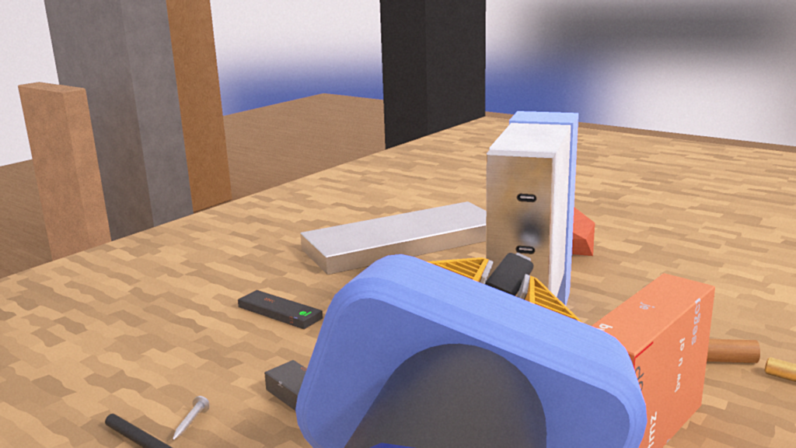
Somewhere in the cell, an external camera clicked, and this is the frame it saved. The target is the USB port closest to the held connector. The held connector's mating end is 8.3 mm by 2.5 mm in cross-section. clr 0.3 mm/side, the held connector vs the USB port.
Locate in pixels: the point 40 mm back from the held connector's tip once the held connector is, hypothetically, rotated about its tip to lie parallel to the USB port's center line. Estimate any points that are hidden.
[508, 289]
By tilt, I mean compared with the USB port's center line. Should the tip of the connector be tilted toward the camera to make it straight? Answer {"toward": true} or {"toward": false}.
{"toward": false}
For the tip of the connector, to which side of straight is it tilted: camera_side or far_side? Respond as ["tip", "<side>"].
["tip", "camera_side"]
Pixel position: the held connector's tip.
[523, 257]
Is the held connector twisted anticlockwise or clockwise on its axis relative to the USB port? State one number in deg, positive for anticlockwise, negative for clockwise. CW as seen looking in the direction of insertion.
-18
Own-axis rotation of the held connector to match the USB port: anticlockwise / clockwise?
Anticlockwise
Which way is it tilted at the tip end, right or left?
right
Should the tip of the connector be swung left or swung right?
It should be swung left.
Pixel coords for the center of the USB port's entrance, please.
[525, 249]
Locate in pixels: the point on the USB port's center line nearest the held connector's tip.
[522, 256]
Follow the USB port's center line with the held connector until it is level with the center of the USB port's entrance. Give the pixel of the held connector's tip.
[526, 250]
